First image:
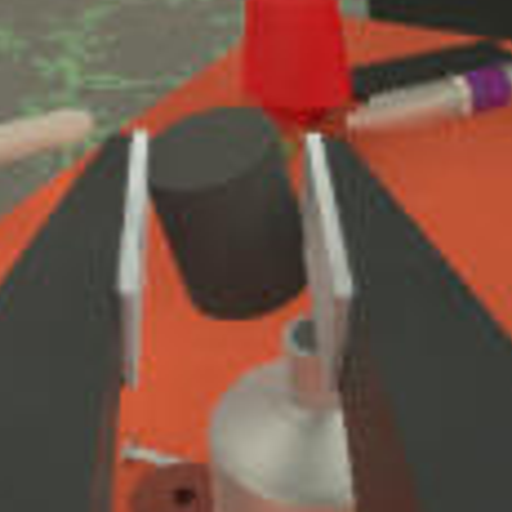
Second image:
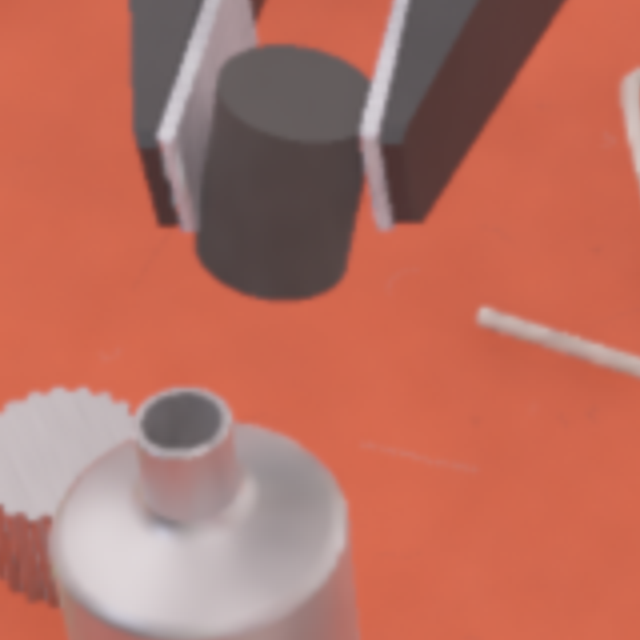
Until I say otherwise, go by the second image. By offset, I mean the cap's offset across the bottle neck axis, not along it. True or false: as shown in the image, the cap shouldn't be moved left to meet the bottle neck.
False

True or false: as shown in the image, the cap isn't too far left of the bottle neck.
True

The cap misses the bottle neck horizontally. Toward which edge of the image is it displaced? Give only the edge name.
right

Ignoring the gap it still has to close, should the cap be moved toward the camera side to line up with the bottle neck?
Yes

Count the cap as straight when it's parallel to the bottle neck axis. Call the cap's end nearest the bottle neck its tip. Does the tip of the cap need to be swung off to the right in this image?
Yes.

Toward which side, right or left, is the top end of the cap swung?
right

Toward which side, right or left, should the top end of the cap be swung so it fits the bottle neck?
left
